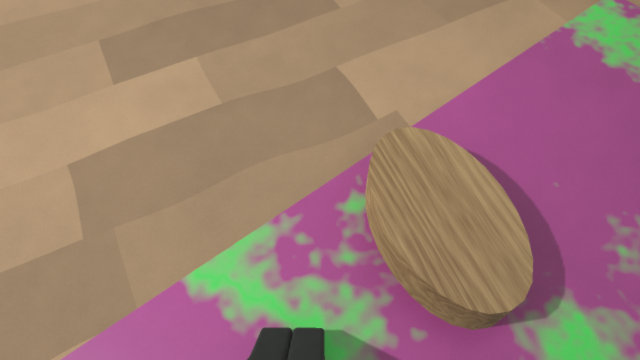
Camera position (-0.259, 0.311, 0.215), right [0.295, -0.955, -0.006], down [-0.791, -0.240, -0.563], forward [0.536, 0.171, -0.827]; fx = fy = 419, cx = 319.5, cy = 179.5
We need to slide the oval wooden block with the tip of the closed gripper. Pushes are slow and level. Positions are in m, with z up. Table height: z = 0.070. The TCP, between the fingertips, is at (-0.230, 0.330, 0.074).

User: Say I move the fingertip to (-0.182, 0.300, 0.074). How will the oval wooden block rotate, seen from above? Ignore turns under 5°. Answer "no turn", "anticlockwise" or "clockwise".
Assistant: no turn
